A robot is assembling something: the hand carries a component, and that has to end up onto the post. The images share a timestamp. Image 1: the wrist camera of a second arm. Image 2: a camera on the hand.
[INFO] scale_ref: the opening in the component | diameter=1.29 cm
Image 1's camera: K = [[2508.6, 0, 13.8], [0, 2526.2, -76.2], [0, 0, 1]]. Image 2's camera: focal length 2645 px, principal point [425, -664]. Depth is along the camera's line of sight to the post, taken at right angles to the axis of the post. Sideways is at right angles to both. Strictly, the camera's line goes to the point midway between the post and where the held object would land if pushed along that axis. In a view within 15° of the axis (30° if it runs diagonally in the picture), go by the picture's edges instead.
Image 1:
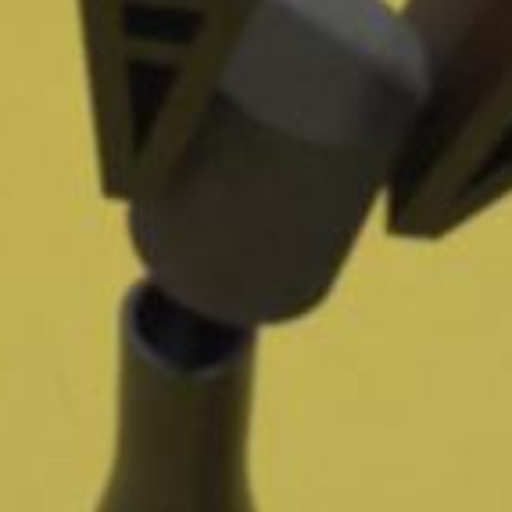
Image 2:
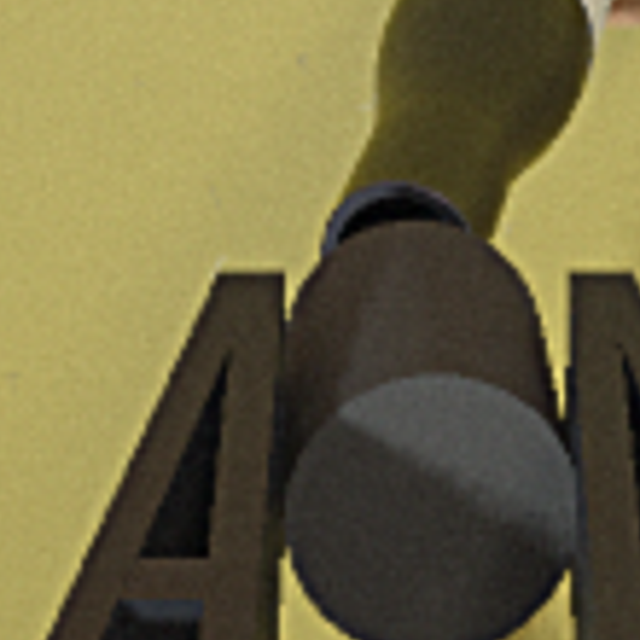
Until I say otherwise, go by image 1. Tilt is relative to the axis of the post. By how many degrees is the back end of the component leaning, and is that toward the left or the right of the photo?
13°, toward the right.
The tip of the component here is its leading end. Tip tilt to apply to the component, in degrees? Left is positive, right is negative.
-13°
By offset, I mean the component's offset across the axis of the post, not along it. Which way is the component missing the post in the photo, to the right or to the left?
It's missing it to the right.
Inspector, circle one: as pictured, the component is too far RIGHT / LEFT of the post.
Right
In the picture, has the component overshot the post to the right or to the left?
It has overshot to the right.
